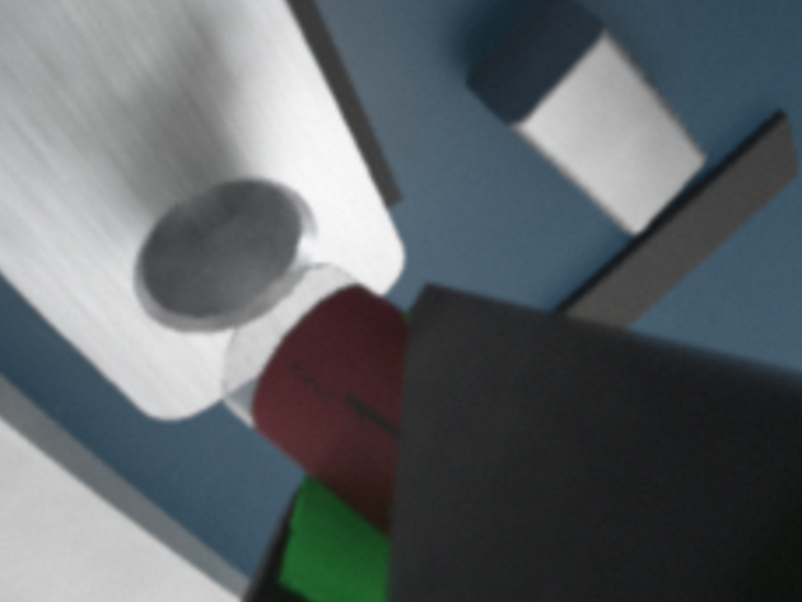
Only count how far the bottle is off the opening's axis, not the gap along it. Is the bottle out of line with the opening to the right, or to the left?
right
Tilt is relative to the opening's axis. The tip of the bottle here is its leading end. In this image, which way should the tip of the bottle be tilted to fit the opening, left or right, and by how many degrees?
Right, 19 degrees
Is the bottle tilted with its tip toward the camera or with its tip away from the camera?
It's tilted 9° with its tip toward the camera.
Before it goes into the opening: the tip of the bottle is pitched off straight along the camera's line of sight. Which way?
Toward the lens
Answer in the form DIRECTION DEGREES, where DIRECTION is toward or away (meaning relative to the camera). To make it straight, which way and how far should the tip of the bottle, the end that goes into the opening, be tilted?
away 9
